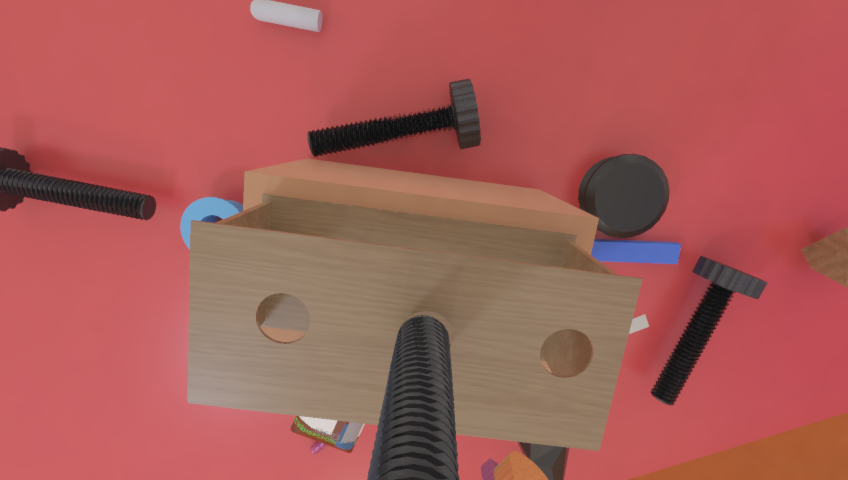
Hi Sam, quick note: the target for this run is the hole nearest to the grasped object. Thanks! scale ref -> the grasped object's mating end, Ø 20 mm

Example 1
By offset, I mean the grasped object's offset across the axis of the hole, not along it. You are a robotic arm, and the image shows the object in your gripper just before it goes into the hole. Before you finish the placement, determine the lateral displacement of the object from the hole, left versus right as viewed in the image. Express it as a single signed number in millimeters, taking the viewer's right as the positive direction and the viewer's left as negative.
-1 mm
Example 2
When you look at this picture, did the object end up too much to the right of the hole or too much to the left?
left
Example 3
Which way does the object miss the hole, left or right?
left
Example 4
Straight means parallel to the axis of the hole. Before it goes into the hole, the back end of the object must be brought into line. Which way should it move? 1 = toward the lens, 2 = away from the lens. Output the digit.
2
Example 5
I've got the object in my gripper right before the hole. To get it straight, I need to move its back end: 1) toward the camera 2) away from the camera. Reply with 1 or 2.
2
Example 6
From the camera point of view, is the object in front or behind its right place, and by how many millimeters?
In front, 1 mm
